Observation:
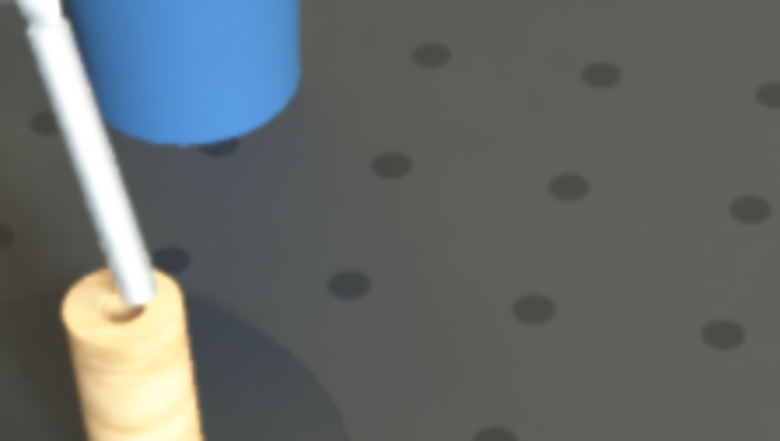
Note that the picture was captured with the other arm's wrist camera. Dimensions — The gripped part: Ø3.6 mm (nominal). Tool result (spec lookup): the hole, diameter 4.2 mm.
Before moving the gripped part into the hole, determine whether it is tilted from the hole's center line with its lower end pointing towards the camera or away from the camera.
Towards

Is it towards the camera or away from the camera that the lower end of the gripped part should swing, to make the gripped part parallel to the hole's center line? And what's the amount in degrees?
Away, 23°

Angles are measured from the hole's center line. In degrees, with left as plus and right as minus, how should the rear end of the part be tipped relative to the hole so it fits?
-10°

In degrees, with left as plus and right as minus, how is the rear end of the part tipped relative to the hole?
+10°

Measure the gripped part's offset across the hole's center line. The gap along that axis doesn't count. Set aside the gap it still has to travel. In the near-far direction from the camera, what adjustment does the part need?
Move it farther from the camera.

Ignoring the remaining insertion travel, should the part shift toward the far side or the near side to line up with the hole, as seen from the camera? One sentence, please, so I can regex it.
It should shift toward the far side.
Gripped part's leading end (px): (141, 298)
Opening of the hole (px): (122, 306)
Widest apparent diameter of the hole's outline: 46 px
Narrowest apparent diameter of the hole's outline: 31 px
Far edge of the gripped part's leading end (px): (141, 291)
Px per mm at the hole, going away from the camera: 7.5
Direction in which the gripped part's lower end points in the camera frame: [0.26, 0.81, 0.53]
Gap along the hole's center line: 2.1 mm
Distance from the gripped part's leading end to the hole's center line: 2.5 mm
